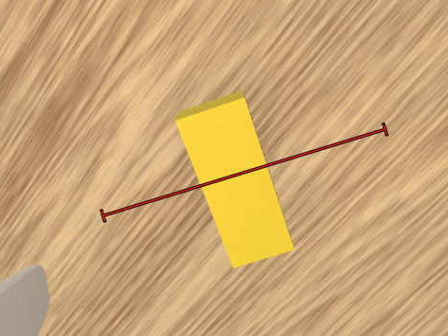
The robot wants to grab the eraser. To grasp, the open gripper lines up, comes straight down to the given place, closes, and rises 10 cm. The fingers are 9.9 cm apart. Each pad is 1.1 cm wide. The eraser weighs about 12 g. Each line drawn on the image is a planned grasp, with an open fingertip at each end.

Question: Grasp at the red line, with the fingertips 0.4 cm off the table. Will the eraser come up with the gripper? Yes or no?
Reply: Yes
